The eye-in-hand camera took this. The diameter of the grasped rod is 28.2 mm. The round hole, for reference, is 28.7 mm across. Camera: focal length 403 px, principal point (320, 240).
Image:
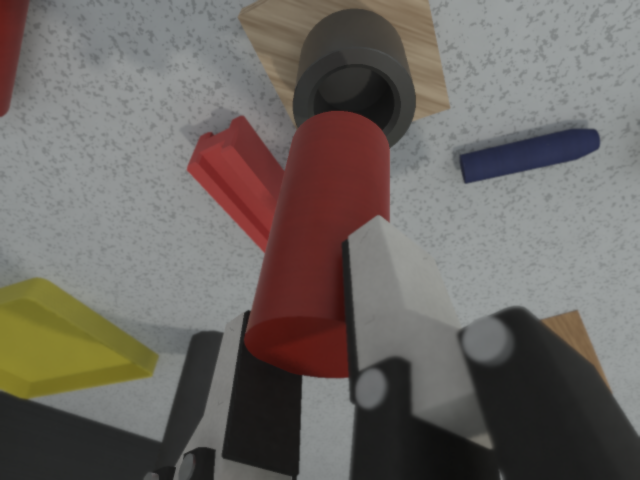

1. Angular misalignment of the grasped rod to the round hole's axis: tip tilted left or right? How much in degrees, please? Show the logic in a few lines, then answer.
Tip at (339, 154)
50 mm back along its center line: (321, 308)
If it were straight, that would be at (339, 300)
The difference has a component of 18.8 px left
At about 4.88 px/mm, that's 18.8 / 4.88 = 3.9 mm
Its rear end leans asin(3.9 / 50) = 4° that way, so its tip points right
Final answer: right, 4 deg
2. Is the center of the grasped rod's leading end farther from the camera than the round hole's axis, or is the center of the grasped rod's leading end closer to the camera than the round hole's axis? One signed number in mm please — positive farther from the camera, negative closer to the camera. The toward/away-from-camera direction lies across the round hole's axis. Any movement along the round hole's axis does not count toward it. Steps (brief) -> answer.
Tip at (339, 154), round hole at (353, 110)
Gap along the axis ≈ 33.9 mm
Pushed straight in, it lands at (339, 96)
Its miss has a component of 14.7 px closer to the camera
Scale that way ≈ 2.68 px/mm
Offset = 14.7 / 2.68 = 5.5 mm
Final answer: -5.5
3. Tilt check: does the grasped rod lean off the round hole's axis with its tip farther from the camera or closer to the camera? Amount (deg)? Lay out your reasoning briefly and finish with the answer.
If it were straight, the grasped rod would be seen about 35° from end-on
It's seen about 39° from end-on
Its rear end leans 39 - 35 = 4° farther from the camera, so its tip points closer to the camera
Final answer: closer, 4 deg
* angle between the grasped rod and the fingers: 9 deg
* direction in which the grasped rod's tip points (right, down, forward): [0.11, -0.78, 0.62]
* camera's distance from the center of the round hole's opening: 14.9 cm
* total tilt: 6 deg
